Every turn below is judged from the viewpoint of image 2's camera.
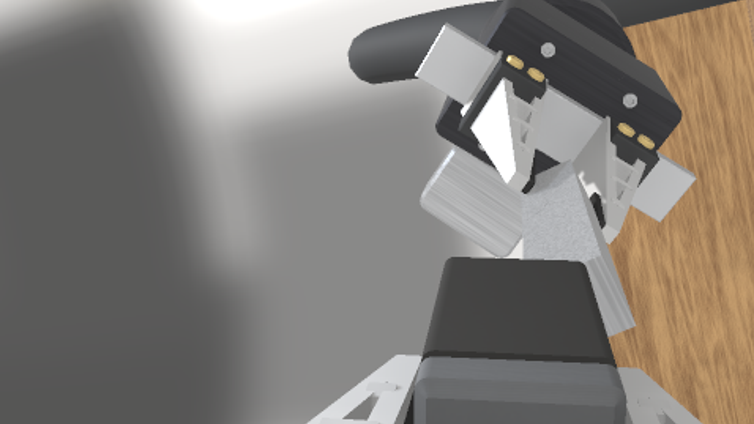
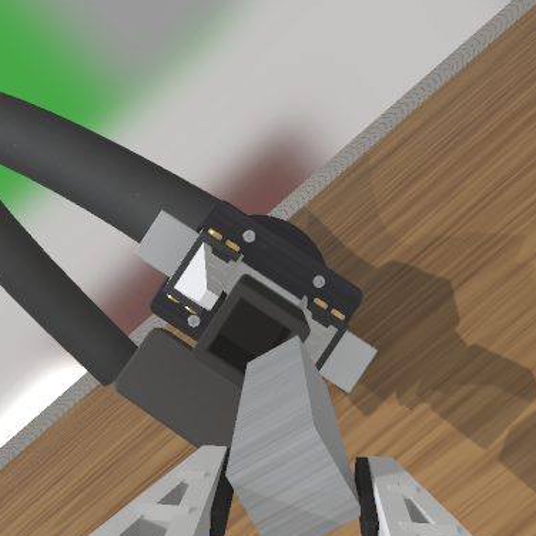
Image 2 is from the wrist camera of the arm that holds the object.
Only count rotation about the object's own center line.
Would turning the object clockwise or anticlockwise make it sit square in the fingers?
clockwise

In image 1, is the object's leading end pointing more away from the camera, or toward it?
toward
